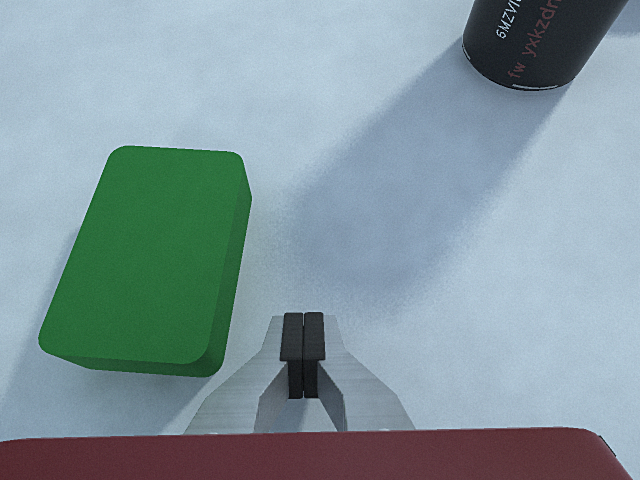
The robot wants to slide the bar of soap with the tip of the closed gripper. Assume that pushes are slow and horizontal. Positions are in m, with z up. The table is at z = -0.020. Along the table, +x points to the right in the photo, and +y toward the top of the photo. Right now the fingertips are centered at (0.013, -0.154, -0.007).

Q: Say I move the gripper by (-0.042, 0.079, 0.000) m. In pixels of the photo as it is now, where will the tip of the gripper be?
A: (211, 152)

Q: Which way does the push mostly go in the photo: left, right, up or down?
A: up

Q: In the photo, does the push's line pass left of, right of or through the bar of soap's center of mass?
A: Right of it

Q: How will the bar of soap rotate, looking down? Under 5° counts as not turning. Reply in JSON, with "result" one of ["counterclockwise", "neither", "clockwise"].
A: {"result": "counterclockwise"}
